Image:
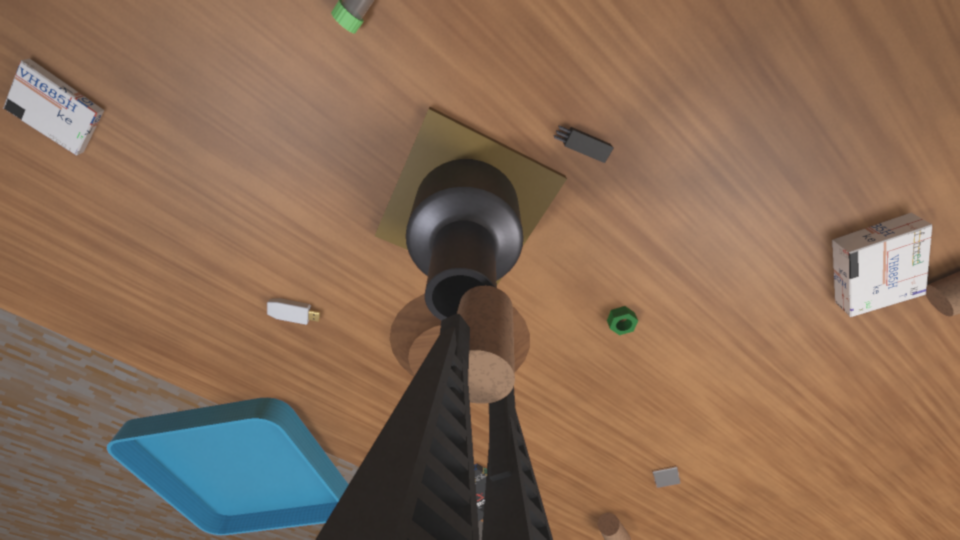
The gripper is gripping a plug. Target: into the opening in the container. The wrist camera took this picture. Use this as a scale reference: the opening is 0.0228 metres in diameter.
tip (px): (486, 307)
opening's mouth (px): (460, 298)
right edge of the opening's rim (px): (489, 299)
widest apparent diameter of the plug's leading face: 53 px
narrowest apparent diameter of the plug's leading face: 42 px
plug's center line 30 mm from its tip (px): (479, 362)
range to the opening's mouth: 17.4 cm
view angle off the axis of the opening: 38 degrees
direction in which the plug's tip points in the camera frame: [0.08, -0.53, 0.84]
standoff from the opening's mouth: 3.2 mm
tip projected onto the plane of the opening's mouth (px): (486, 302)
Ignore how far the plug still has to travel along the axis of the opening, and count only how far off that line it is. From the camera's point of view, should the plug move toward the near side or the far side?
Toward the near side.
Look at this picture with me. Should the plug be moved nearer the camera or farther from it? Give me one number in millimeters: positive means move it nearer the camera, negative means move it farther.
+1.6 mm
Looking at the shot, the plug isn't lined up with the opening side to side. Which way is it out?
Right
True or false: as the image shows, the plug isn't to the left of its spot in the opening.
True
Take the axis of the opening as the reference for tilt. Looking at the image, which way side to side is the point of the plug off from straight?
Right
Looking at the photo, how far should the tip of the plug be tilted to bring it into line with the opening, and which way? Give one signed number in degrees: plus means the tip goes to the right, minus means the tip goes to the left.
-5°
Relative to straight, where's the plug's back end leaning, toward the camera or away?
It's leaning toward the camera.
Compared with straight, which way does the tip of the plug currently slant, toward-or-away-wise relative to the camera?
Away from the camera
